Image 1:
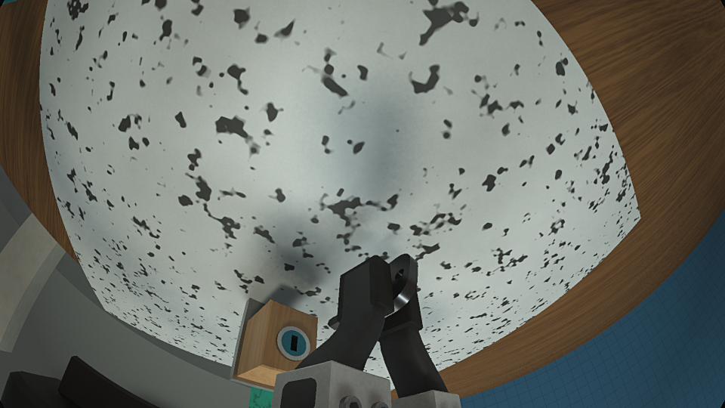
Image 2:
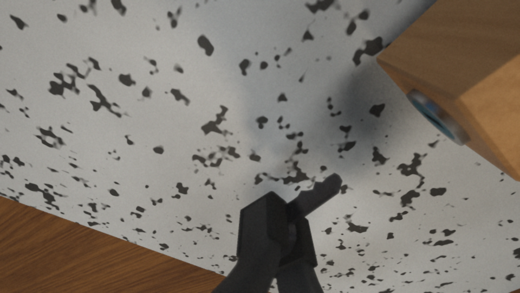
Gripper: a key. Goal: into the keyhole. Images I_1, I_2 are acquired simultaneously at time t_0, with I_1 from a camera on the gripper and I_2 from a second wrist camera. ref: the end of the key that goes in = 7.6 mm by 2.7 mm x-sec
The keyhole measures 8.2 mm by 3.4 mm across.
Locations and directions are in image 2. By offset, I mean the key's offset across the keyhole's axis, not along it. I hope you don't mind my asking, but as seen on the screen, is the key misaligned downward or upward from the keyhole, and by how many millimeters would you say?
Upward, 2 mm
